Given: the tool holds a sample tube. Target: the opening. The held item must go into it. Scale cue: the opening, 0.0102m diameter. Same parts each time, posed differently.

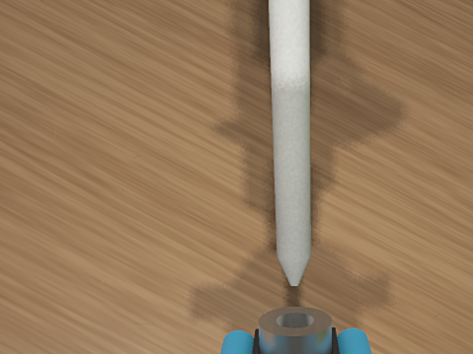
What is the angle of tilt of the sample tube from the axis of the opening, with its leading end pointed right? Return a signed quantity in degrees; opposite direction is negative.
0

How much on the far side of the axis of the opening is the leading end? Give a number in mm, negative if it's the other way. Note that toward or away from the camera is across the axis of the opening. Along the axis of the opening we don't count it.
0.0

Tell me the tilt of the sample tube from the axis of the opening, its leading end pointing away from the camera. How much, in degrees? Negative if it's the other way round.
0
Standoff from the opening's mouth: 9.9 mm

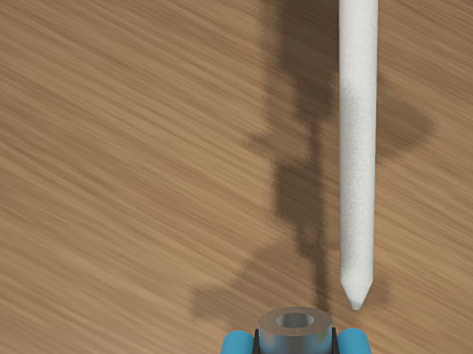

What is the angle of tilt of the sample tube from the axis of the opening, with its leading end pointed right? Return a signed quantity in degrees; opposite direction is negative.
1

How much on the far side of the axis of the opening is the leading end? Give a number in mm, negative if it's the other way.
1.8

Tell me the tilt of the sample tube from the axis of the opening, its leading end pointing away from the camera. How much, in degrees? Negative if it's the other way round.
-4
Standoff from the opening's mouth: 2.8 mm

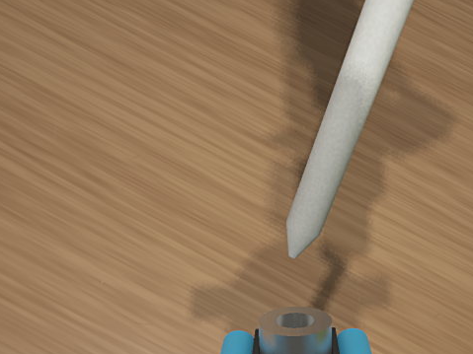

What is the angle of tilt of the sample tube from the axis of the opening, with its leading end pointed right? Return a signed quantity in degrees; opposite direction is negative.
-20

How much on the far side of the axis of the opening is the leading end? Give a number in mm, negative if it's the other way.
-3.4

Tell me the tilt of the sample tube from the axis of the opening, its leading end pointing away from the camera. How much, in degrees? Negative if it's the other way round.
8
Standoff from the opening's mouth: 18.5 mm
